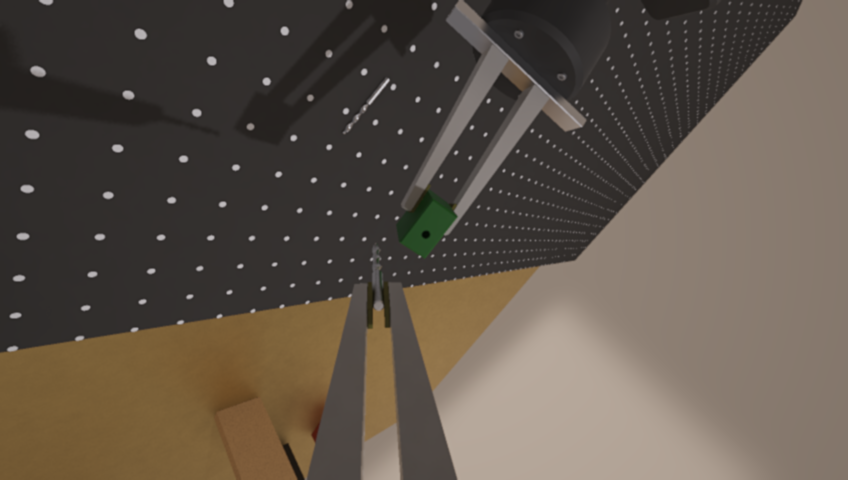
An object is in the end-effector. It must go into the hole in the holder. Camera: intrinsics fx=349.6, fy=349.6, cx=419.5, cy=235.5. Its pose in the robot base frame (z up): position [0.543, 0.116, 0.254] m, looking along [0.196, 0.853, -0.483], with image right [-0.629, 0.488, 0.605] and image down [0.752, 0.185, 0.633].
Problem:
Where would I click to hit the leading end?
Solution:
[376, 246]
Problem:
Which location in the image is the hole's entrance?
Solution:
[425, 234]
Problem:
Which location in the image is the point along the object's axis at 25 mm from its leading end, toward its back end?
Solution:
[377, 265]
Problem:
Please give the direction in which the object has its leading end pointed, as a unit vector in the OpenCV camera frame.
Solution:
[-0.13, -0.32, 0.94]
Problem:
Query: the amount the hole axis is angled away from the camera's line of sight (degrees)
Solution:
21
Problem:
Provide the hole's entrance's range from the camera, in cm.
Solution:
18.5 cm
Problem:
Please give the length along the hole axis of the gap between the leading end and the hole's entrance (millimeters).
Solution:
0.2
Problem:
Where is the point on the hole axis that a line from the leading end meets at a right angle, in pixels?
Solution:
[425, 234]
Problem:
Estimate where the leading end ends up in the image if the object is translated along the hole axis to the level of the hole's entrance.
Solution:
[376, 246]
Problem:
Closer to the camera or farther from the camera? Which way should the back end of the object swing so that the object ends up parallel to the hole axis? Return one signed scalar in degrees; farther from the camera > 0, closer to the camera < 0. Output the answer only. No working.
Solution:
1
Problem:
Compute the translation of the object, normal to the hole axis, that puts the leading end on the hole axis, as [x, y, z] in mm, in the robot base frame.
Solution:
[-20.8, 12.4, 11.4]
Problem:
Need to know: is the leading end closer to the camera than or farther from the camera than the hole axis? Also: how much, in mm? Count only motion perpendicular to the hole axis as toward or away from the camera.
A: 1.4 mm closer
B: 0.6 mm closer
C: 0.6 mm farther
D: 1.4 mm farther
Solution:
D
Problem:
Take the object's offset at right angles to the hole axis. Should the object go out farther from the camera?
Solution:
No
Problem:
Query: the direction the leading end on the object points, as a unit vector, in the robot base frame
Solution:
[0.02, 0.68, -0.74]
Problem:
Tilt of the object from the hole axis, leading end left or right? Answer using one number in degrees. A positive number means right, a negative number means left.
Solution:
-1
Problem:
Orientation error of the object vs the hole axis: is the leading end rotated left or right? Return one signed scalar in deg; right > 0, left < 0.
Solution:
-1
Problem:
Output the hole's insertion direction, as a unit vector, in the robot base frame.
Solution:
[0.00, 0.68, -0.74]
